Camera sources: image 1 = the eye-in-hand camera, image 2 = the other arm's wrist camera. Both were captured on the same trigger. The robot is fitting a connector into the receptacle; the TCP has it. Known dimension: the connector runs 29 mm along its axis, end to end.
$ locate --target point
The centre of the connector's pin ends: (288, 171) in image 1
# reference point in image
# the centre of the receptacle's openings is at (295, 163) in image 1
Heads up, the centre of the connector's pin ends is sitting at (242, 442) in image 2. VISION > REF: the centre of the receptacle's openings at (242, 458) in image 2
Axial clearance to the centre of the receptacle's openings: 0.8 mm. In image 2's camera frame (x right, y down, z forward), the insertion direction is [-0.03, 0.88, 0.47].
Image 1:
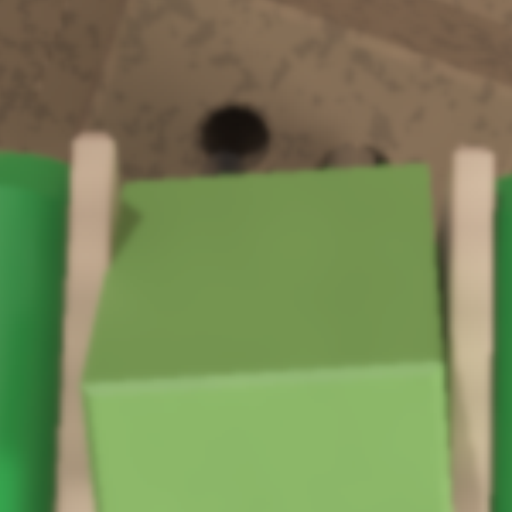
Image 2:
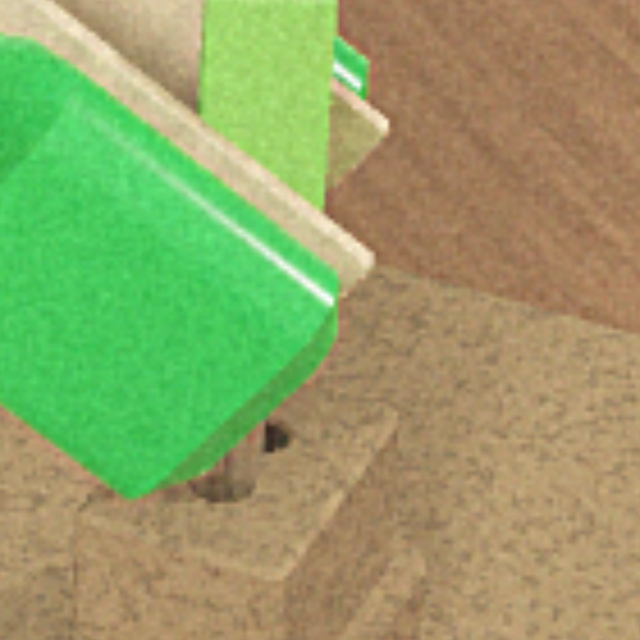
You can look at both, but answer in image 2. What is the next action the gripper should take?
Twist the connector 24° clockwise, as seen from its back end. Then guide it straight in.
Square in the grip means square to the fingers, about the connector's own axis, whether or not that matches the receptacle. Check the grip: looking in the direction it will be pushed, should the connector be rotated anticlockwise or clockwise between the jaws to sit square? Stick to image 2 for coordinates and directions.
It should be rotated clockwise between the jaws.
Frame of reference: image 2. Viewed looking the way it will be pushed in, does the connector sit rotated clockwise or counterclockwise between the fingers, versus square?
counterclockwise
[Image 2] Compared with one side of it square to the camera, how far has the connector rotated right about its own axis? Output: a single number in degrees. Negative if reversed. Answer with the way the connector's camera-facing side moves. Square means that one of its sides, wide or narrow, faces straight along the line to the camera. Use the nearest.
2
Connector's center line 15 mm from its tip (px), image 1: (279, 306)
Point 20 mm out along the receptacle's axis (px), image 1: (291, 348)
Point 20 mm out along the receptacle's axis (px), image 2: (261, 126)
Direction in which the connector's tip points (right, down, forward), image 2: [-0.04, 0.89, 0.46]
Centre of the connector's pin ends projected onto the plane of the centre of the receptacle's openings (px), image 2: (241, 455)
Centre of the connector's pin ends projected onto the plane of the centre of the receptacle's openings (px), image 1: (288, 165)
